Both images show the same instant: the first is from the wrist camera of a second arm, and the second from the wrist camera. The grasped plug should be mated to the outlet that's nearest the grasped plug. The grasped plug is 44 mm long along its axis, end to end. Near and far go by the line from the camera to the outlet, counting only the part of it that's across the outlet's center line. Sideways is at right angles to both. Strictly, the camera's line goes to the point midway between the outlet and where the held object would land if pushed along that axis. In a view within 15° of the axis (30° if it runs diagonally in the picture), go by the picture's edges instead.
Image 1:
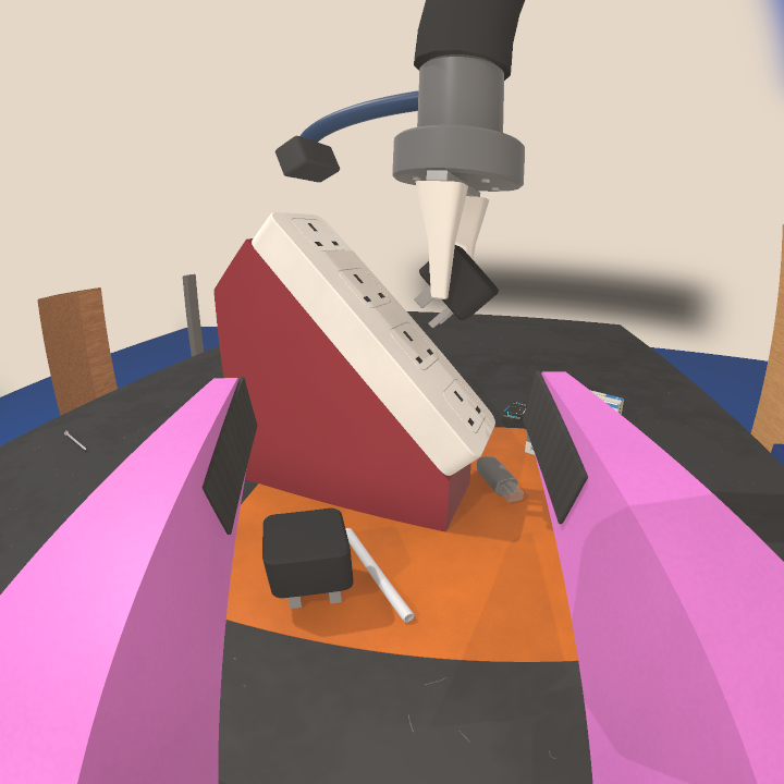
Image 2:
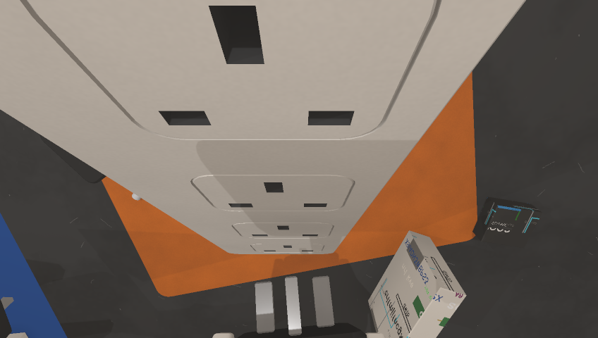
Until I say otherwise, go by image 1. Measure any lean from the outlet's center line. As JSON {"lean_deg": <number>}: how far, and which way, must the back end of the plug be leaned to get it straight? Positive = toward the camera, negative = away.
{"lean_deg": 5}
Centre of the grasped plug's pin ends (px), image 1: [425, 312]
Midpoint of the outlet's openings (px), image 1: [415, 344]
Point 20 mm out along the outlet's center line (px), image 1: [436, 325]
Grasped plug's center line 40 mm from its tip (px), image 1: [471, 271]
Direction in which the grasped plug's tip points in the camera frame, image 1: [-0.69, 0.59, 0.42]
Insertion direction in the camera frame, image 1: [-0.66, 0.56, 0.50]
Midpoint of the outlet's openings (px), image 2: [284, 231]
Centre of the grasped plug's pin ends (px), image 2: [291, 278]
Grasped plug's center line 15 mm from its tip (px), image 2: [295, 323]
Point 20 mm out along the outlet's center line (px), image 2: [283, 282]
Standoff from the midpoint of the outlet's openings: 19.0 mm
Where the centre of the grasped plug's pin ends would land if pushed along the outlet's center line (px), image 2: [291, 225]
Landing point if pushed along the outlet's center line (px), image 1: [406, 330]
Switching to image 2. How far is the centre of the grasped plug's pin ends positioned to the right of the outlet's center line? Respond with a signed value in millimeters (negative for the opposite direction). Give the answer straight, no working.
3.0
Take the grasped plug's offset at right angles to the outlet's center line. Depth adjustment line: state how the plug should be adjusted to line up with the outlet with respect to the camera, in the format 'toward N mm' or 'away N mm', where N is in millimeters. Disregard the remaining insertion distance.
away 11.5 mm
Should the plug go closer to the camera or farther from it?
Farther
